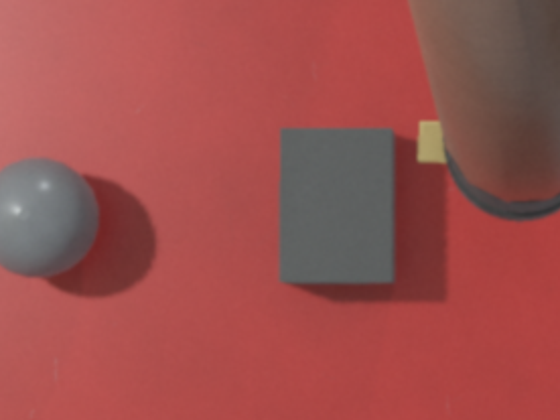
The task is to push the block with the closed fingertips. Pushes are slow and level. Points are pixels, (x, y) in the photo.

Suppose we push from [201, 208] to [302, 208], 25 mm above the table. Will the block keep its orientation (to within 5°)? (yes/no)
yes

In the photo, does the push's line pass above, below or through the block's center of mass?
Through it
